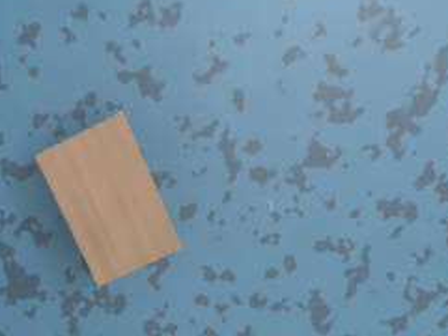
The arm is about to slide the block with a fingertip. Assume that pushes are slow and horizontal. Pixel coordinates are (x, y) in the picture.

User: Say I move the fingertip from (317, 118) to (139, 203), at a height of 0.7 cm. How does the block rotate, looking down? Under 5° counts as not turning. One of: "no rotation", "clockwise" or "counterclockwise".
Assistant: clockwise
